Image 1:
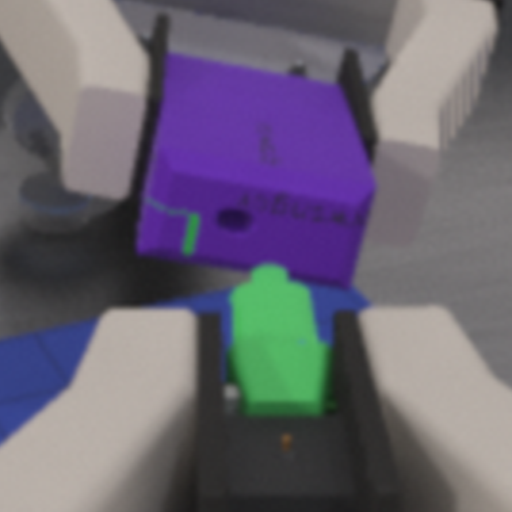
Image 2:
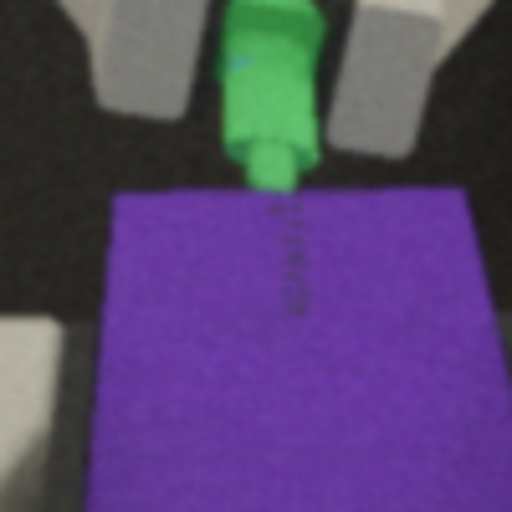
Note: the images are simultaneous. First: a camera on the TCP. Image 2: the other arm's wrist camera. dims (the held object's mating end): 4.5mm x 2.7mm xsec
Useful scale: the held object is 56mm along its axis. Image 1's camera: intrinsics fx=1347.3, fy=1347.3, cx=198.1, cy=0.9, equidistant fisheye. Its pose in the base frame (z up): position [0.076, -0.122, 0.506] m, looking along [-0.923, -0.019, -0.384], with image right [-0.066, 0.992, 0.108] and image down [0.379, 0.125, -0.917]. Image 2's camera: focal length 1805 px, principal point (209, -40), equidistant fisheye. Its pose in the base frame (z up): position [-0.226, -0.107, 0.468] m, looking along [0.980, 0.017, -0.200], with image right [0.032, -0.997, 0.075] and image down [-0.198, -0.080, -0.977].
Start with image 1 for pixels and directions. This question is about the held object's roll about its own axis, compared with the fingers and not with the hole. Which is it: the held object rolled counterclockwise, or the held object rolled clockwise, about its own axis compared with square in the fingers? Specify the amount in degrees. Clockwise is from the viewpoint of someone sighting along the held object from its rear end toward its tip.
Hard to tell from this view: probably between 15° clockwise and 12° counterclockwise. A closer look or another angle would help.

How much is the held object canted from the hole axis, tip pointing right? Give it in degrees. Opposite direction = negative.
1

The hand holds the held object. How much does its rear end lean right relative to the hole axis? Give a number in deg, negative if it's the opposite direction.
-1

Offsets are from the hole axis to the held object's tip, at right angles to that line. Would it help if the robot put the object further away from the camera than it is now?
No

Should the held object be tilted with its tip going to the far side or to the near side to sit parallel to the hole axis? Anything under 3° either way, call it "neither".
neither

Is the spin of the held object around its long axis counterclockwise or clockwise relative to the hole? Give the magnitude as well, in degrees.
Can't tell exactly from this view: somewhere between 4° clockwise and 24° counterclockwise. I'd look again from closer, or from another side.

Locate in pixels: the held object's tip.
(268, 270)

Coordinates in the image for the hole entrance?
(234, 221)

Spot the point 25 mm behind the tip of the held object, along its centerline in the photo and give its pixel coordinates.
(276, 358)

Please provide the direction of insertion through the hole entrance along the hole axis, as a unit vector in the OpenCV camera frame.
[0.00, -0.21, 0.98]

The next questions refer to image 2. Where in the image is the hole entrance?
(322, 254)

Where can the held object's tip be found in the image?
(271, 192)

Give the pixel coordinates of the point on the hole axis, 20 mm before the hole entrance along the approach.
(311, 147)

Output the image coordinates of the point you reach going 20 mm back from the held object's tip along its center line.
(269, 95)

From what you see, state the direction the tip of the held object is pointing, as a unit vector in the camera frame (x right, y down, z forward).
[-0.02, 0.39, -0.92]

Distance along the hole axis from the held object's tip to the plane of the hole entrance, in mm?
13 mm

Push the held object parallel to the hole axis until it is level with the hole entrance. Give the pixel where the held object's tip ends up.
(275, 262)

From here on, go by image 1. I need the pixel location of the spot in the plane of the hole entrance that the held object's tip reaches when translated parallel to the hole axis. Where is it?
(264, 233)
